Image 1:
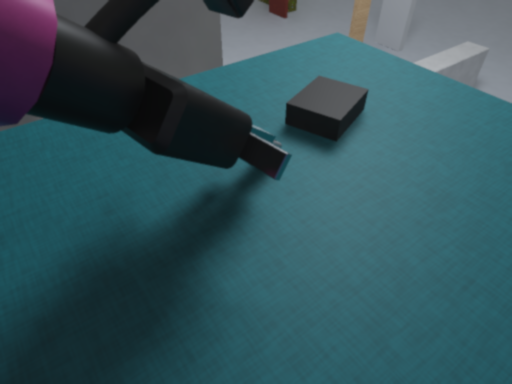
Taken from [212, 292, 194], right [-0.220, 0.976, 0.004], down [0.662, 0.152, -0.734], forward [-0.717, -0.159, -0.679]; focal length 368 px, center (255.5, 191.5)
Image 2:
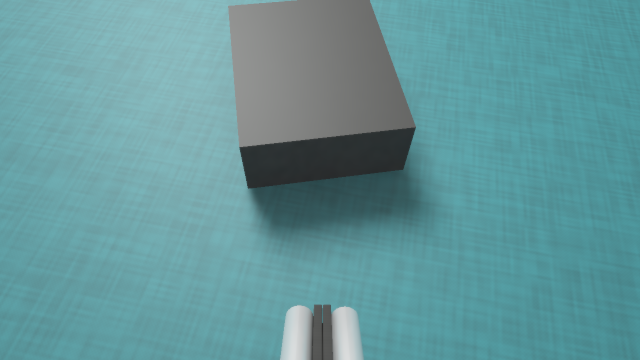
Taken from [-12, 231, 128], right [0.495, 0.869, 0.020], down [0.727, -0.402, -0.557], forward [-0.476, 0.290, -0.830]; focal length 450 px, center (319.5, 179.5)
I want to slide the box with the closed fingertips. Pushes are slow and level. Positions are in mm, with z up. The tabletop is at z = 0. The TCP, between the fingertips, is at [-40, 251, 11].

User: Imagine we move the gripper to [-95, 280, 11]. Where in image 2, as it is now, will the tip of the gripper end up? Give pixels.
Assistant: [316, 137]

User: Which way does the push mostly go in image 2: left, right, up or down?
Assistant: up

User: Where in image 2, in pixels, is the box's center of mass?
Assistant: [312, 84]

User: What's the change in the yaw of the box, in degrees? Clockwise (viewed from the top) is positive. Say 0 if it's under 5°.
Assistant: 0
